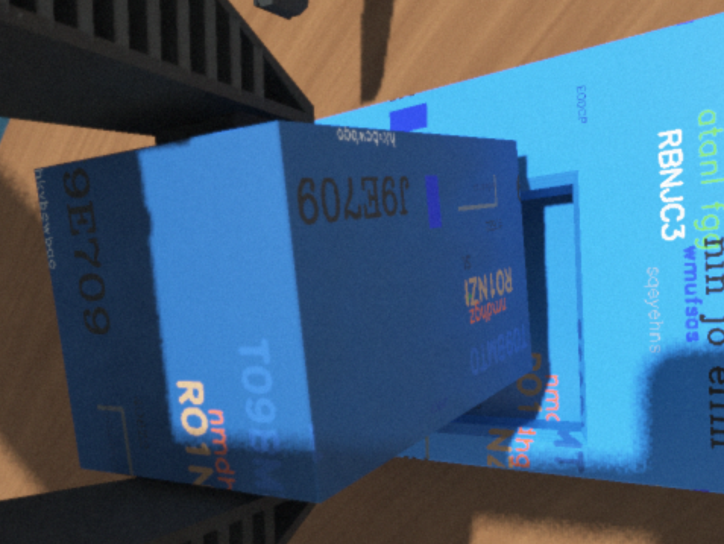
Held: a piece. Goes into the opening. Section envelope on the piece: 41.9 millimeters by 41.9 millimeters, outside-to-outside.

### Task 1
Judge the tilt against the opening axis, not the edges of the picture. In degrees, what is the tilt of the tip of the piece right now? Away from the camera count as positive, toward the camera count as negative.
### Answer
+7°
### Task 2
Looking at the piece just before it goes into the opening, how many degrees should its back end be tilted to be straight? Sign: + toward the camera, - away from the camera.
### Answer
-7°
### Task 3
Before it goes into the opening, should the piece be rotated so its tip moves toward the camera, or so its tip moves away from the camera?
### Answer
It should be rotated so its tip moves toward the camera.
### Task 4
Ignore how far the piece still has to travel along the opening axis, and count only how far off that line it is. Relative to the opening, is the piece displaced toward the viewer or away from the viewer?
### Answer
Away from the viewer
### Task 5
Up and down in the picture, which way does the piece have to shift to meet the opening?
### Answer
Down
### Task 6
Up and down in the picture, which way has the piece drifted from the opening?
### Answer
Up
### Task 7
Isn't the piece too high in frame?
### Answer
Yes
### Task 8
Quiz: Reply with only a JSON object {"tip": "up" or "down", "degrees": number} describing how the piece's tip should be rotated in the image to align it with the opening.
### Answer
{"tip": "down", "degrees": 8}
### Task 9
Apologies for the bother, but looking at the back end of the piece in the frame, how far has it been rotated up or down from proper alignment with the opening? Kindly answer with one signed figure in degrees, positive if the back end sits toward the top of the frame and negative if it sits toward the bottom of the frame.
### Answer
-8°
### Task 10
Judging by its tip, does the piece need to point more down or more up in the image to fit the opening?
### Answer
down
